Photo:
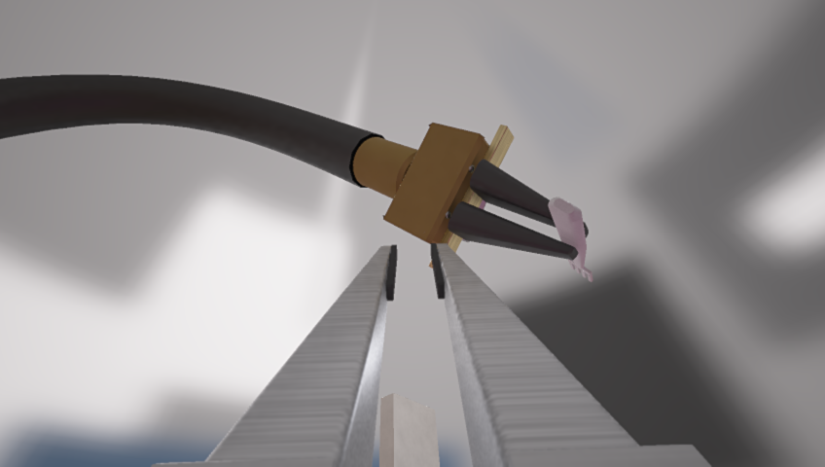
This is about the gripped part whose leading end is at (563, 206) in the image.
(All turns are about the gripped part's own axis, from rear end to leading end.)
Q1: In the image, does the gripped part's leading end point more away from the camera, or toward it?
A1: toward

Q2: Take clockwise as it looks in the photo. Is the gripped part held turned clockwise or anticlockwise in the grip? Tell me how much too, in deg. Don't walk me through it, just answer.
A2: clockwise, 12.0°

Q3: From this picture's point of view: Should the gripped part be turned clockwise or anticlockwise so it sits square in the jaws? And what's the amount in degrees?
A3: anticlockwise, 12.0°
